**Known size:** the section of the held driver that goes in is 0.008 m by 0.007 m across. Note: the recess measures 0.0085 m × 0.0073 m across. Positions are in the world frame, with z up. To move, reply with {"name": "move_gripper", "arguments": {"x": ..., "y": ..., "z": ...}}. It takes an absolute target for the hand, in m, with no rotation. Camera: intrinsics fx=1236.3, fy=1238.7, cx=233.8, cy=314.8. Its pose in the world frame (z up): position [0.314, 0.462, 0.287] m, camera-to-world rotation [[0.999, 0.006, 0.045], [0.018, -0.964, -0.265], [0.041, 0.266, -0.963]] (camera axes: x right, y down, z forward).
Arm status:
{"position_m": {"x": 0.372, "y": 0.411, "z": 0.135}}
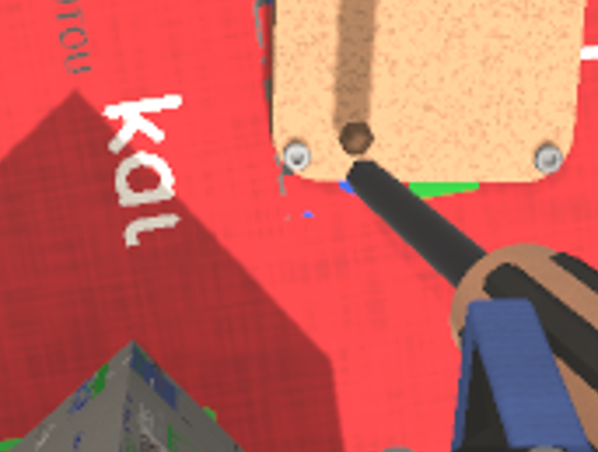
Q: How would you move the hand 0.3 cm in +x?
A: {"name": "move_gripper", "arguments": {"x": 0.375, "y": 0.411, "z": 0.135}}
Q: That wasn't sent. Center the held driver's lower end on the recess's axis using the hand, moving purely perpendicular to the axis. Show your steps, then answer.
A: Now at {"x": 0.372, "y": 0.411, "z": 0.135}
Move by {"x": 0.000, "y": 0.006, "z": 0.000}
x: 0.372 + 0.000 = 0.372
y: 0.411 + 0.006 = 0.417
z: 0.135 + 0.000 = 0.135
Answer: {"name": "move_gripper", "arguments": {"x": 0.372, "y": 0.417, "z": 0.135}}
